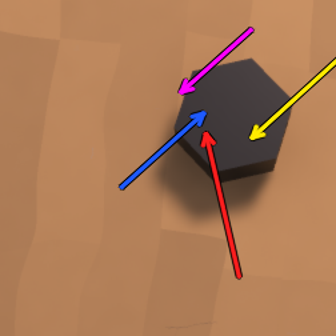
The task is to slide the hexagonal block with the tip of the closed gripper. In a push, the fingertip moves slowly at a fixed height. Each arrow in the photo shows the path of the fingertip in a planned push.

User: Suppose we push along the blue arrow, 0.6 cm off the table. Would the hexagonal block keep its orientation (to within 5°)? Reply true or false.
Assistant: false
